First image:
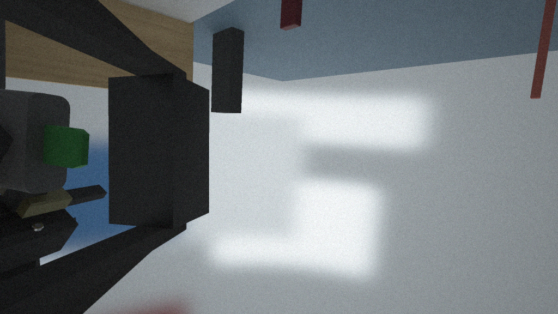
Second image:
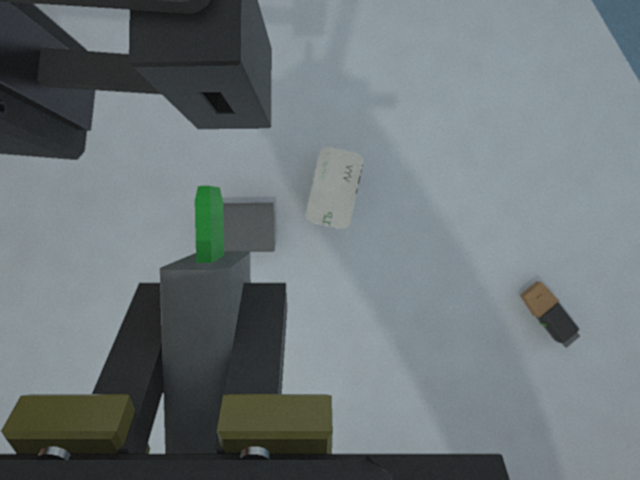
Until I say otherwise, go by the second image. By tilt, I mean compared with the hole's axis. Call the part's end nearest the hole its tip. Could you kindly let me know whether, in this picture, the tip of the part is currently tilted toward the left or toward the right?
The tip is tilted toward the left.

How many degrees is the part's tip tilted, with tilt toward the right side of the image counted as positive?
-2°

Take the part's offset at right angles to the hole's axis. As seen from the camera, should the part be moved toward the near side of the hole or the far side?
near

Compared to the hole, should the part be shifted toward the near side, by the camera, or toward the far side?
Toward the near side, 0.9 mm.

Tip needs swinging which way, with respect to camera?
Away from the camera.

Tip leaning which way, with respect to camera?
Toward the camera.

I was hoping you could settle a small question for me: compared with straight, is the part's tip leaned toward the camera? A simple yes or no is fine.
Yes

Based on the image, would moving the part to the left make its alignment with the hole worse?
Yes

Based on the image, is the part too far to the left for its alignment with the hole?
Yes
